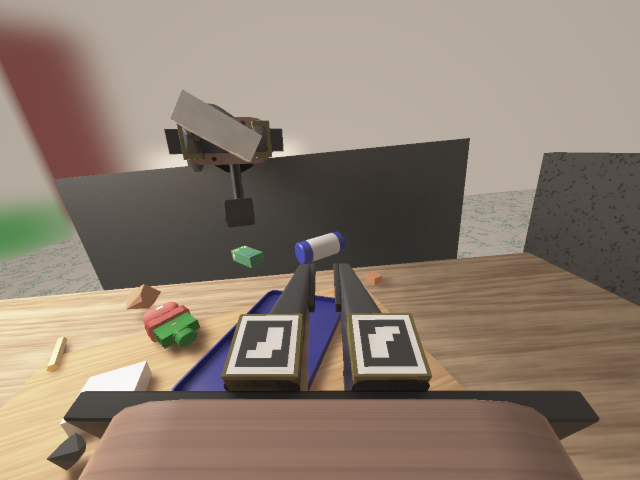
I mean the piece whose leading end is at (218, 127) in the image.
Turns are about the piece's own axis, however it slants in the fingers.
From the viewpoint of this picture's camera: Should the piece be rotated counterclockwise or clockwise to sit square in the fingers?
Counterclockwise

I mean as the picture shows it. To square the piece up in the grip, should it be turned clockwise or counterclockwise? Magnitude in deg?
Counterclockwise, 31°

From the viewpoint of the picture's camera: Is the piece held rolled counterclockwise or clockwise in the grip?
Clockwise

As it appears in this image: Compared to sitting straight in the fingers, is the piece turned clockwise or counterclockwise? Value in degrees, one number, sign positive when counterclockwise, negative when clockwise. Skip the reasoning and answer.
-31
